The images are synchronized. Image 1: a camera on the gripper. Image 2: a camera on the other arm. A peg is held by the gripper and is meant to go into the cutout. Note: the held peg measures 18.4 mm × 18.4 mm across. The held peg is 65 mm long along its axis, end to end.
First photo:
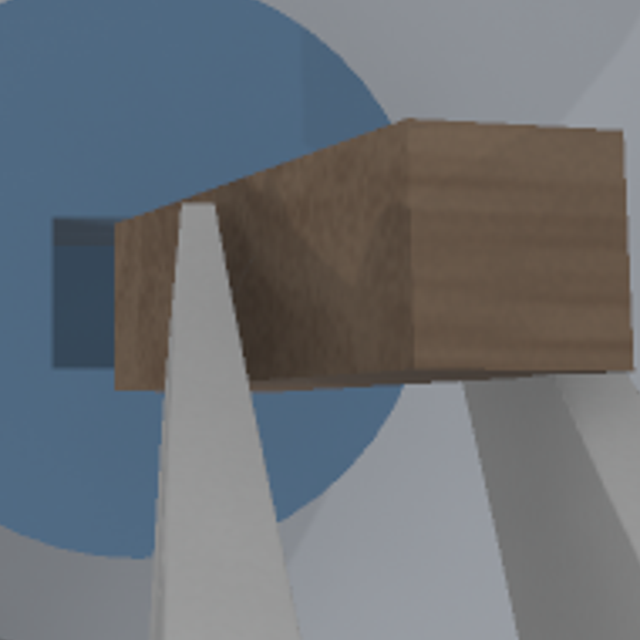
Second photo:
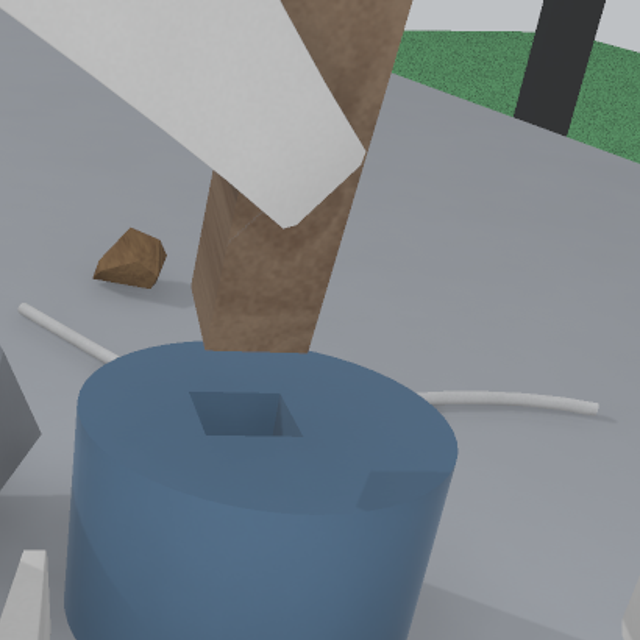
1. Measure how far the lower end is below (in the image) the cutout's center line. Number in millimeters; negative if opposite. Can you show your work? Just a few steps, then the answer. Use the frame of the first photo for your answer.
Lower end at (192, 308), cutout at (127, 292)
Gap along the axis ≈ 21.5 mm
Pushed straight in, it lands at (172, 321)
Its miss has a component of 29.5 px toward the bottom of the picture
Scale that way ≈ 8.02 px/mm
Offset = 29.5 / 8.02 = 3.7 mm
Final answer: +3.7
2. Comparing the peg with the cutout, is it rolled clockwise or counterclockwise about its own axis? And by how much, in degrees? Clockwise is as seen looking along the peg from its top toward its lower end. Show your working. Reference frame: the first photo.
Across its lower end, its midline runs from (191, 226) to (193, 391)
Matched to the cutout, that would run from (191, 226) to (193, 391)
So it's rolled about 0°
Final answer: 0 degrees
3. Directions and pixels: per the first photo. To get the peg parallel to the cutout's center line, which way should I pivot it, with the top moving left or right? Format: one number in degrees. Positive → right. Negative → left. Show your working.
Lower end at (192, 308)
50 mm back along its center line: (420, 265)
If it were straight, that would be at (262, 263)
The difference has a component of 162.5 px right
At about 12.12 px/mm, that's 162.5 / 12.12 = 13.4 mm
Its top leans asin(13.4 / 50) = 16° that way, so its lower end points left
Final answer: -16
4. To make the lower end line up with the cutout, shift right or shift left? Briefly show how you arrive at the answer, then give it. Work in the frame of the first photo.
Lower end at (192, 308), cutout at (127, 292)
Gap along the axis ≈ 21.5 mm
Pushed straight in, it lands at (172, 321)
Its miss has a component of 45.2 px right
Scale that way ≈ 8.04 px/mm
Offset = 45.2 / 8.04 = 5.6 mm
Final answer: left
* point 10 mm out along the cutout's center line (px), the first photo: (133, 285)
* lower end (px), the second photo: (248, 319)
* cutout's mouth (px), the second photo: (244, 413)
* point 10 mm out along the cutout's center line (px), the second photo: (251, 365)
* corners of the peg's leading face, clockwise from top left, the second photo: (190, 286), (288, 289), (307, 353), (205, 350)
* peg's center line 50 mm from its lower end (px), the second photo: (314, 42)
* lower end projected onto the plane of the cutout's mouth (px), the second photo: (231, 426)
